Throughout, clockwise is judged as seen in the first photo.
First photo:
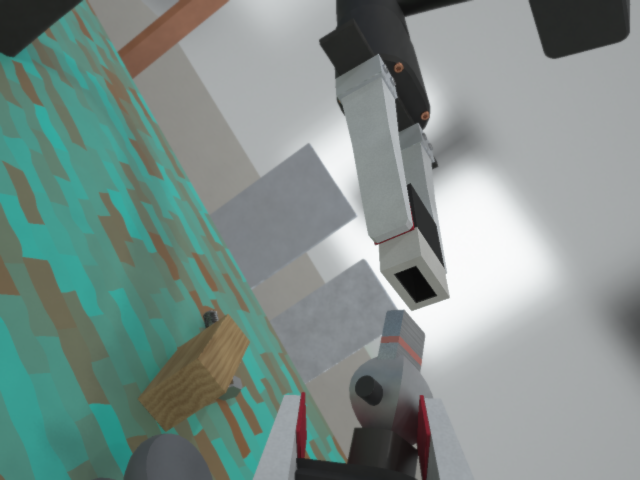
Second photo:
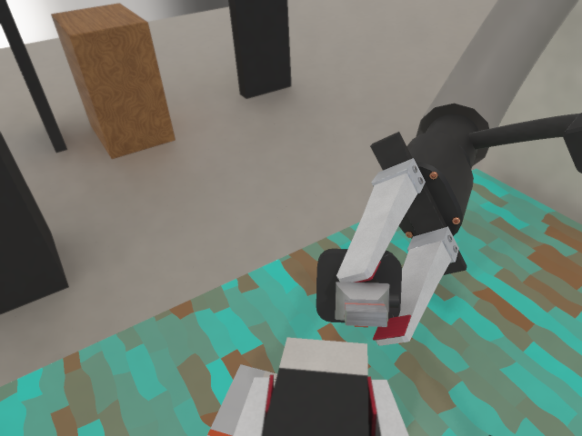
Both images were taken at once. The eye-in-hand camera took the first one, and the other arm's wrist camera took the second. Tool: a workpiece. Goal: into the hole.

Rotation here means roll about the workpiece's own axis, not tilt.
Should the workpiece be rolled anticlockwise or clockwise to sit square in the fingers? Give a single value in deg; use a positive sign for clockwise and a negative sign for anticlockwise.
+31
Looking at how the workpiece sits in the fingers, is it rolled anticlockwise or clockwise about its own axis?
anticlockwise
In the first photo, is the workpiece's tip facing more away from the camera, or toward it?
away
